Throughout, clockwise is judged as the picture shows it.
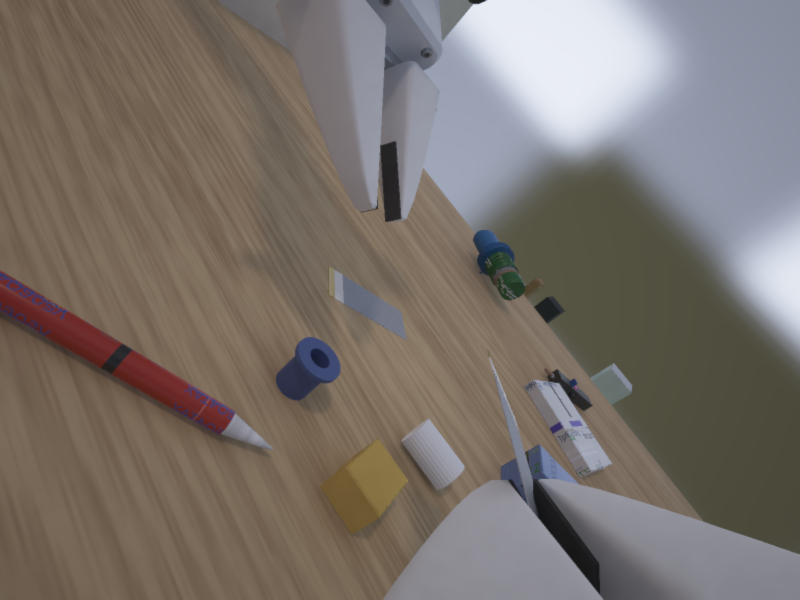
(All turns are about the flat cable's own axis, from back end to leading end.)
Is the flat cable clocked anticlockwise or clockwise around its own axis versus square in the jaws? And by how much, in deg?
21° anticlockwise
